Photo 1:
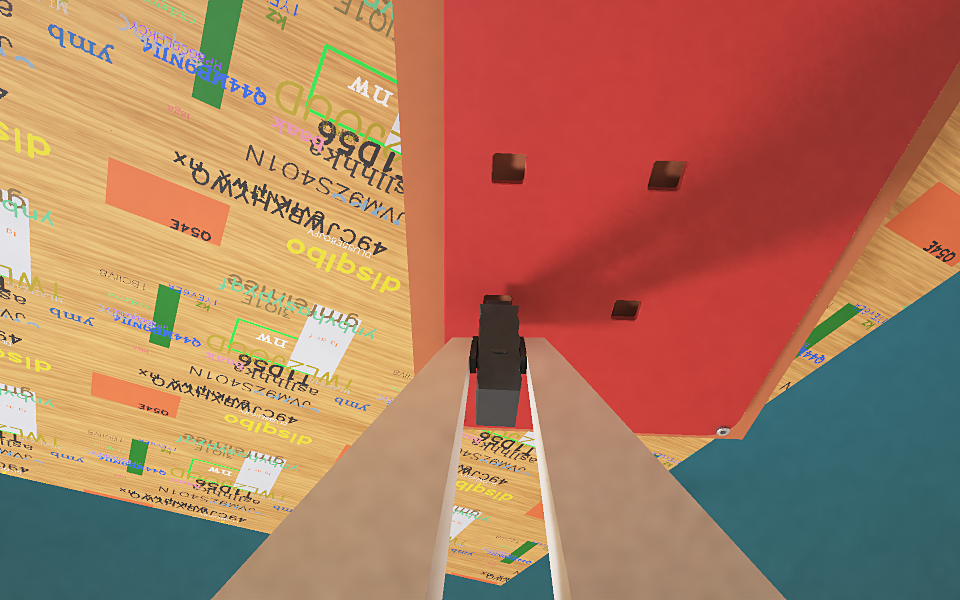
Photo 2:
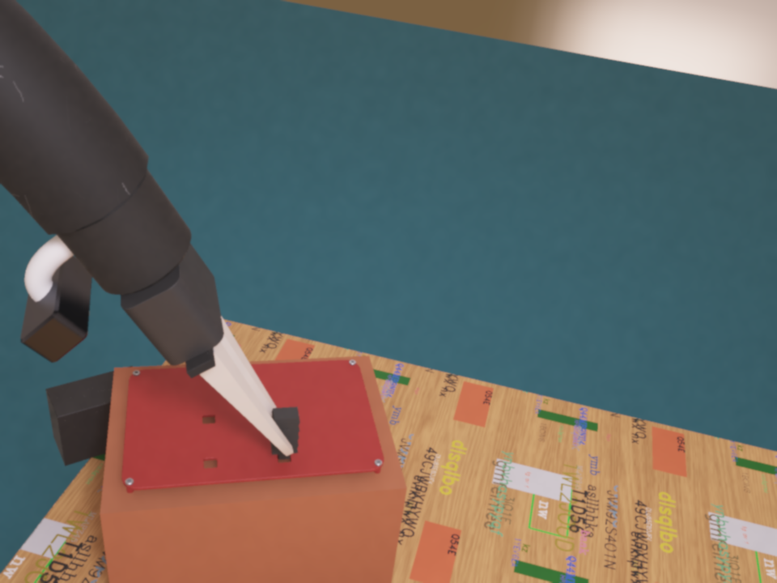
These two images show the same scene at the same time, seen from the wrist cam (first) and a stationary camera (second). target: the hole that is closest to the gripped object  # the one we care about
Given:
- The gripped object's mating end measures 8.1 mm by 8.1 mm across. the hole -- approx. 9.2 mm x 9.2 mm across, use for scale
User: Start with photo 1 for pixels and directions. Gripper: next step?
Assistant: It's lined up and straight, so slide it straight in.
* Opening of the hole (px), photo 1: [497, 305]
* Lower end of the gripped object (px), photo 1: [497, 309]
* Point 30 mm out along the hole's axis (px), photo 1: [498, 373]
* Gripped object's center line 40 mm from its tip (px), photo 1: [497, 405]
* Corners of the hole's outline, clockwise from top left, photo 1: [484, 295], [511, 296], [509, 316], [483, 315]
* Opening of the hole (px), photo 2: [284, 457]
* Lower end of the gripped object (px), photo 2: [283, 455]
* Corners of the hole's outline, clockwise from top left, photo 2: [277, 453], [290, 452], [291, 461], [278, 462]
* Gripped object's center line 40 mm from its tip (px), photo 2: [285, 414]
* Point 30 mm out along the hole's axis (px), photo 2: [285, 426]
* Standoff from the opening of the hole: 2 mm
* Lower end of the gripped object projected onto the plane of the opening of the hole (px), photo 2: [283, 457]
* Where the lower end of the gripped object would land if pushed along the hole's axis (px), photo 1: [497, 305]
